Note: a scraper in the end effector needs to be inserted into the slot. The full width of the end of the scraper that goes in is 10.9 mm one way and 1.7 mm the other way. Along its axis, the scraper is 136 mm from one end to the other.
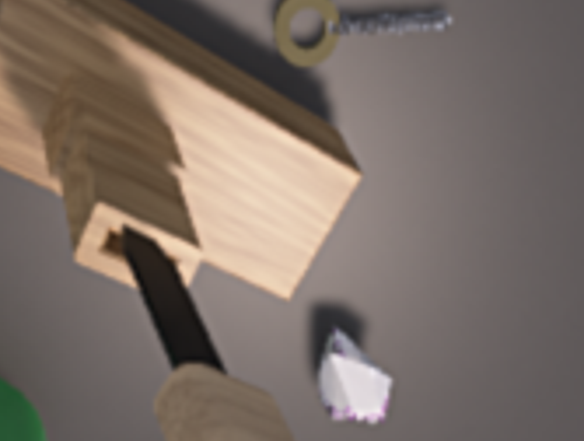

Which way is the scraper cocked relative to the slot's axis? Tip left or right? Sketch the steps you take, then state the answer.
Tip at (138, 232)
50 mm back along its center line: (216, 406)
If it were straight, that would be at (180, 395)
The difference has a component of 31.9 px right
At about 6.36 px/mm, that's 31.9 / 6.36 = 5.0 mm
Its back end leans asin(5.0 / 50) = 6° that way, so its tip points left
Final answer: left
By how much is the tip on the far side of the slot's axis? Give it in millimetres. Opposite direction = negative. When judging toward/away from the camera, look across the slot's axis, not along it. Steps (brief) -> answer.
Tip at (138, 232), slot at (139, 255)
Gap along the axis ≈ 2.8 mm
Pushed straight in, it lands at (136, 225)
Its miss has a component of 30.9 px to the near side
Scale that way ≈ 5.23 px/mm
Offset = 30.9 / 5.23 = 5.9 mm
Final answer: -5.9
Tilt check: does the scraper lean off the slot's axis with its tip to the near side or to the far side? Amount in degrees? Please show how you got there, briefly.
If it were straight, the scraper would be seen about 28° from end-on
It's seen about 33° from end-on
Its back end leans 33 - 28 = 5° to the far side, so its tip points to the near side
Final answer: near side, 5 degrees
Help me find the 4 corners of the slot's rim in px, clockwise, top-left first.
(110, 231), (176, 261), (167, 279), (102, 250)
